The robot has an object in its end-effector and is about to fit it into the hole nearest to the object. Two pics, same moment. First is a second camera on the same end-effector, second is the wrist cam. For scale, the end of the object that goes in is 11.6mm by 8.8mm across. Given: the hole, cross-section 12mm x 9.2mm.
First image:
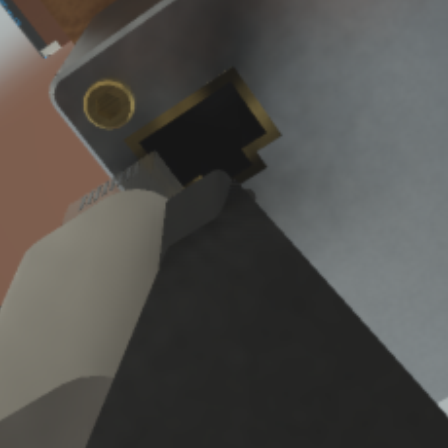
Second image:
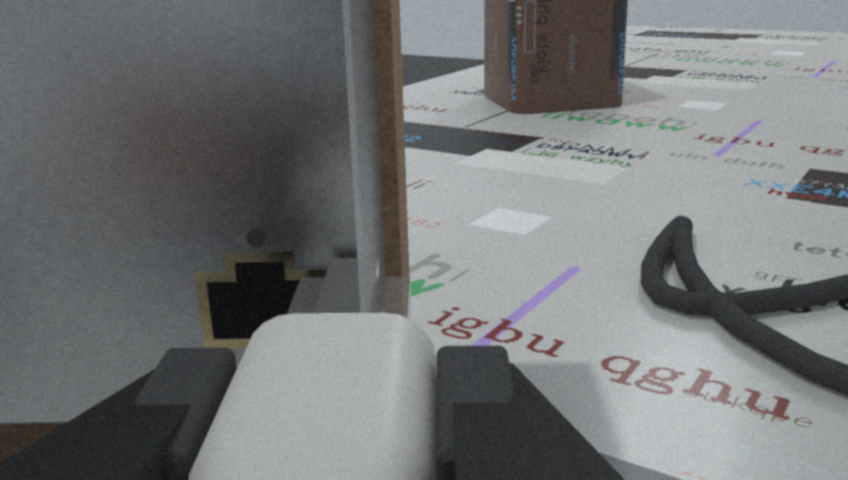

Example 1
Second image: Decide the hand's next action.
Shift the object 9.4 mm left and 4.7 mm away from the camera. Then guide it straight in.
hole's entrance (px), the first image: (202, 137)
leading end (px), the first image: (129, 200)
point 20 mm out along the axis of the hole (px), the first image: (201, 219)
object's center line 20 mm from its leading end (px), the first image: (108, 297)
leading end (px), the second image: (357, 304)
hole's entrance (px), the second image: (264, 309)
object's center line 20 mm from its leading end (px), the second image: (336, 403)
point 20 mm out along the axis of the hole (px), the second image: (219, 407)
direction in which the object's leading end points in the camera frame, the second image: [0.01, -0.34, 0.94]
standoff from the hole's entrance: 1.4 mm
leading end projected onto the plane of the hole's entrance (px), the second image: (358, 299)
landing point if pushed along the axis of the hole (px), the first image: (130, 195)
